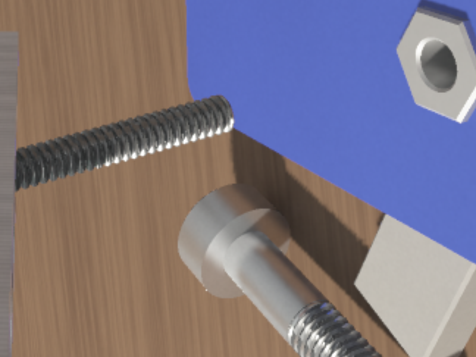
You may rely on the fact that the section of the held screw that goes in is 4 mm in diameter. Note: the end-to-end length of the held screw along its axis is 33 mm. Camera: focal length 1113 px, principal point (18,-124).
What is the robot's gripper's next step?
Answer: Swing the held screw's back end 2° up in the image, pivoting on its leading end. Then push it straight in.
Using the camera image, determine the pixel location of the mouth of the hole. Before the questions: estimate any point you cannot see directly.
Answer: (436,64)
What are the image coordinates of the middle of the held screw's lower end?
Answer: (224,112)
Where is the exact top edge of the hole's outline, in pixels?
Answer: (428,40)
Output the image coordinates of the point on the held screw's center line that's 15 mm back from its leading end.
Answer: (94,148)
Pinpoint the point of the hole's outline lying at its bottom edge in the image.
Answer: (443,89)
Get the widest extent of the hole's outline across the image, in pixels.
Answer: 51
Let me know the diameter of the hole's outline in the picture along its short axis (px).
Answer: 34
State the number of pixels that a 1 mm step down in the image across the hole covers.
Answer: 9.2
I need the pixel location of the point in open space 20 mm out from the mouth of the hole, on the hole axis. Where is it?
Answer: (291,96)
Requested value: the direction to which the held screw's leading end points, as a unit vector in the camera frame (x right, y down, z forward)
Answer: [0.91, -0.15, 0.38]
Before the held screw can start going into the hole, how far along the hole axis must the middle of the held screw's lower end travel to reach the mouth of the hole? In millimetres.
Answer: 28.3 mm
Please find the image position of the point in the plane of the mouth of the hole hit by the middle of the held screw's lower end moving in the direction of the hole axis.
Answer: (434,65)
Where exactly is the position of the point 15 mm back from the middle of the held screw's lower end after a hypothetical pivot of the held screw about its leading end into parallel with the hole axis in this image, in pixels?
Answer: (95,141)
